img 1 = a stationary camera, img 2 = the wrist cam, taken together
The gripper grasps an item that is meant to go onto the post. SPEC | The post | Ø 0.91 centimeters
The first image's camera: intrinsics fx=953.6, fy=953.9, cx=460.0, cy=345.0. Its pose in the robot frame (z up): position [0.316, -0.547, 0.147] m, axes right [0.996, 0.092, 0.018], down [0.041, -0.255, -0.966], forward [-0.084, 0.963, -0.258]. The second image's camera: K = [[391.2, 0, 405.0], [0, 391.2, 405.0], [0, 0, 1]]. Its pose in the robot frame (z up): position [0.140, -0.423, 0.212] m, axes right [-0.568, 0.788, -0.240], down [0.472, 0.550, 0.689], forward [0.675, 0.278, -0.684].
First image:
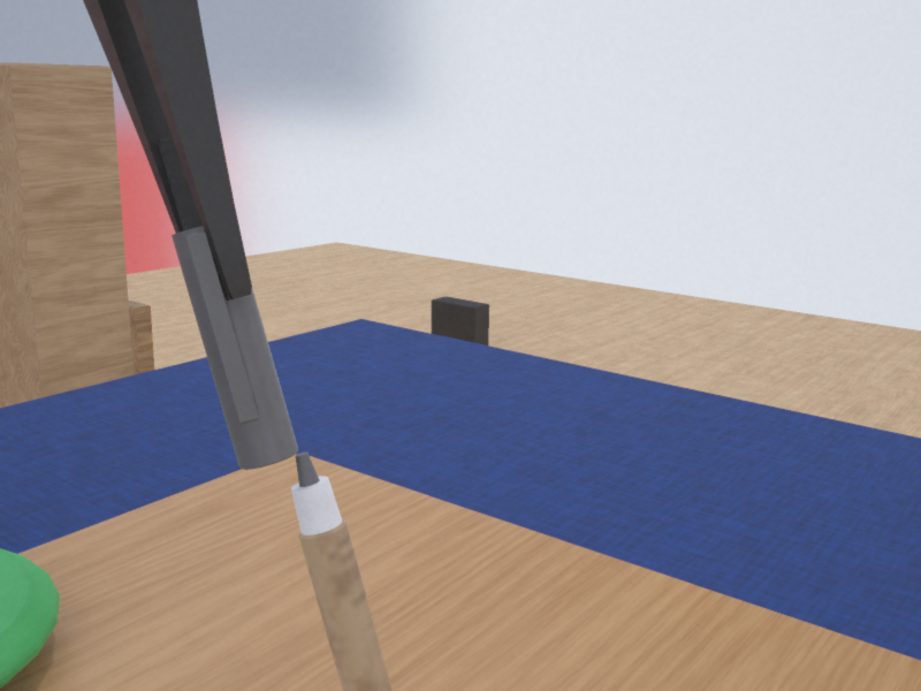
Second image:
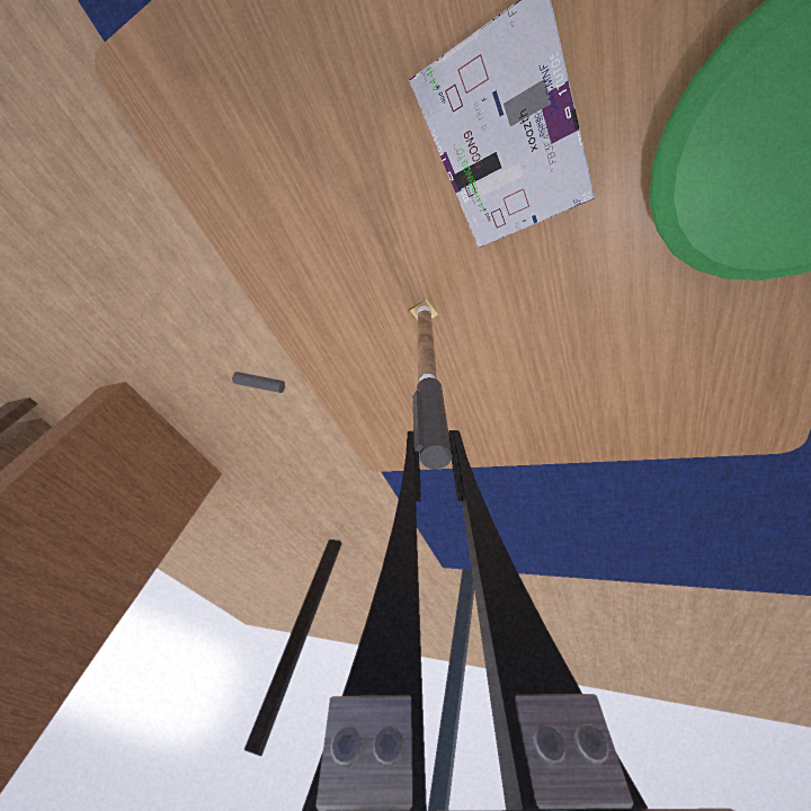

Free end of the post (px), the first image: [301, 454]
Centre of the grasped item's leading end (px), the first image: [269, 459]
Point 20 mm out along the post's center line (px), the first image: [276, 364]
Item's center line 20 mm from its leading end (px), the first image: [243, 368]
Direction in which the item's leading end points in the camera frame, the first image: [0.25, 0.96, 0.13]
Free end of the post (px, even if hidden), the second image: [428, 398]
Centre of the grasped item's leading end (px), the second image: [429, 388]
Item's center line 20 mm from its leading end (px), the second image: [431, 412]
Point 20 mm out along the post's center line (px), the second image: [429, 422]
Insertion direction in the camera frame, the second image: [0.02, -0.58, 0.81]
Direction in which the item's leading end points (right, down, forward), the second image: [0.00, -0.58, 0.81]
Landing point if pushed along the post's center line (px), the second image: [429, 386]
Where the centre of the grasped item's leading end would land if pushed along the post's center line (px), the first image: [271, 465]
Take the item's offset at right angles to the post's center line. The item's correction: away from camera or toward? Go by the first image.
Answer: Away from the camera.
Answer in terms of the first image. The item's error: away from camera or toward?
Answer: Toward the camera.
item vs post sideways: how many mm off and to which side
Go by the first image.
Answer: 7 mm, left
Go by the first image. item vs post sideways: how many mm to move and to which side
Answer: 7 mm, right
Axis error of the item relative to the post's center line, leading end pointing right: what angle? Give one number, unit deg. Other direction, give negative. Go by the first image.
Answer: 0
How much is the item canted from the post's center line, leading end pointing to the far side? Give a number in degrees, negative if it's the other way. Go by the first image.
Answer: -1
